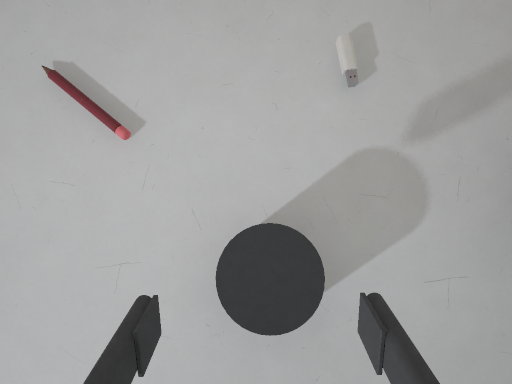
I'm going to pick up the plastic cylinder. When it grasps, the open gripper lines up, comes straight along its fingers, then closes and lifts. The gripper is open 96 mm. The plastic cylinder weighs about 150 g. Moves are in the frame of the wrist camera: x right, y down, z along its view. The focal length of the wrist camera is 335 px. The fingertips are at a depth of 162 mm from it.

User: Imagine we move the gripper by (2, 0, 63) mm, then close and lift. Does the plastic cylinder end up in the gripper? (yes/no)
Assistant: yes
